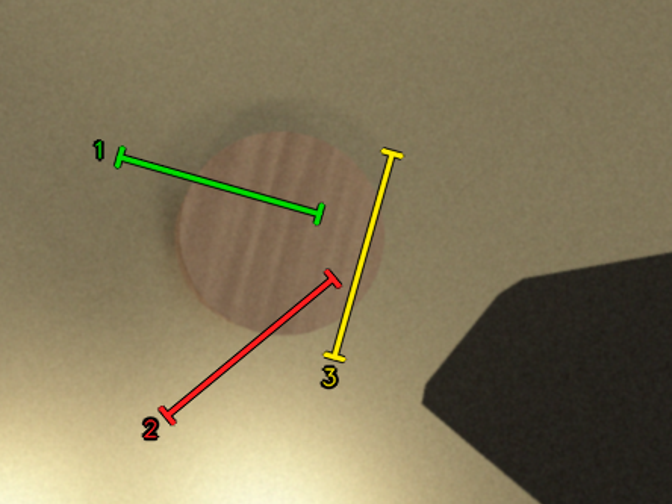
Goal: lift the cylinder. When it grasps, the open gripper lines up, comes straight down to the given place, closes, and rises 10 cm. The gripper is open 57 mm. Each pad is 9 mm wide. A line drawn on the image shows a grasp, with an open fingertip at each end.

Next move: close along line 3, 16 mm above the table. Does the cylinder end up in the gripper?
No
